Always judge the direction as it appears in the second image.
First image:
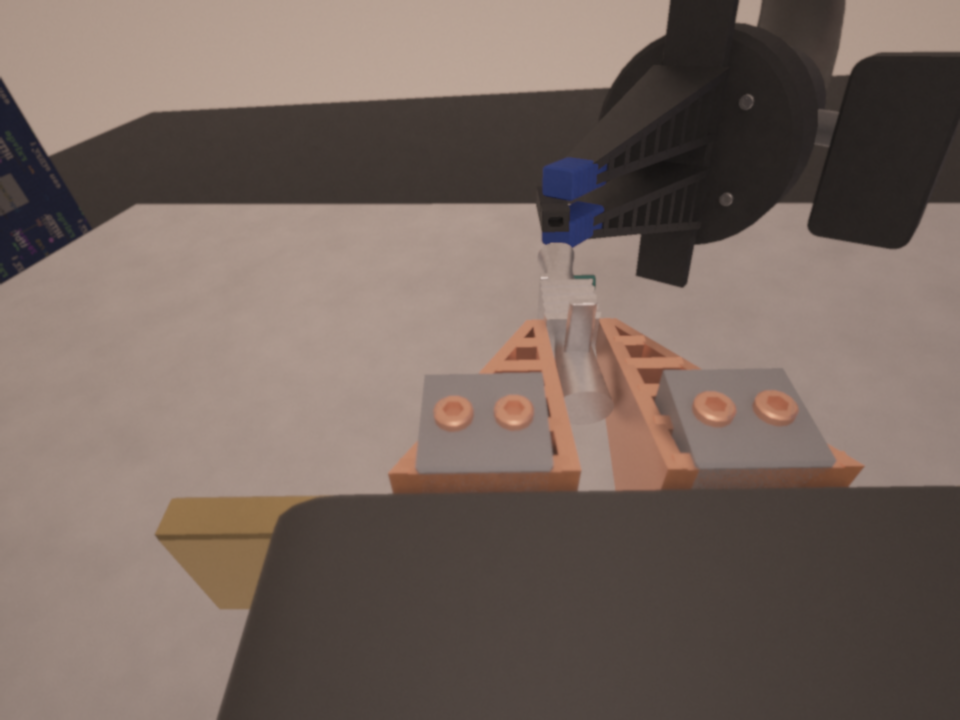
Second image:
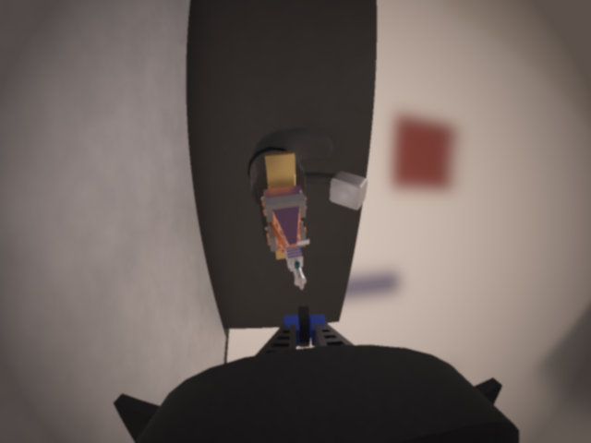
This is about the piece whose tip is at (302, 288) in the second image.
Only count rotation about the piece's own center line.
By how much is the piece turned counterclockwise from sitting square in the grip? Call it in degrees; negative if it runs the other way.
0
